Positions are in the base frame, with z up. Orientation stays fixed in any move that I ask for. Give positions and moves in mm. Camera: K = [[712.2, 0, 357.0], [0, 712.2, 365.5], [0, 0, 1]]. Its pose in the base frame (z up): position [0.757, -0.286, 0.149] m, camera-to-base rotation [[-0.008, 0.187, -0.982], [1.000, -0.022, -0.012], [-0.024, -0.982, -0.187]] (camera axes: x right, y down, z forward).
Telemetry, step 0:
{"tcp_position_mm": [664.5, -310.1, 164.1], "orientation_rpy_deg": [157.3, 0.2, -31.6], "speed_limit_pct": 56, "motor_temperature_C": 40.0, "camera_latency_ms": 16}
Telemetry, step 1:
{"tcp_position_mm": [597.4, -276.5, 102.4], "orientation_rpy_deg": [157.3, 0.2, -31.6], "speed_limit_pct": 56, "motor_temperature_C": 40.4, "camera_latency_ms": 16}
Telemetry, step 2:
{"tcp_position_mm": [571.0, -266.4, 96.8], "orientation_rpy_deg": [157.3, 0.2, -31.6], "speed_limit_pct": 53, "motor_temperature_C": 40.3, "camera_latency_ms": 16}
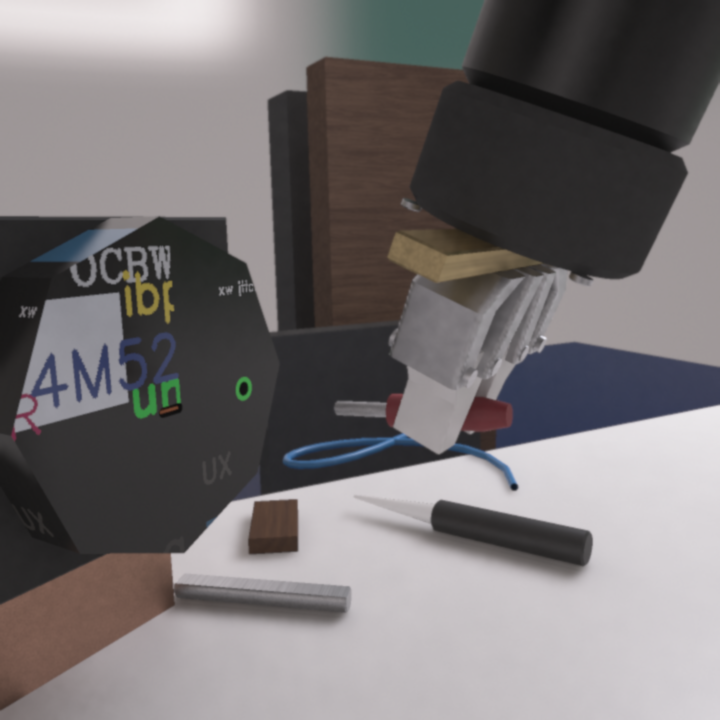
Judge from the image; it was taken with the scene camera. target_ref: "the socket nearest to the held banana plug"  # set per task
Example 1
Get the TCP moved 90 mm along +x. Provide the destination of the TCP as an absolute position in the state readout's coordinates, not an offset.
[661.0, -266.4, 96.8]
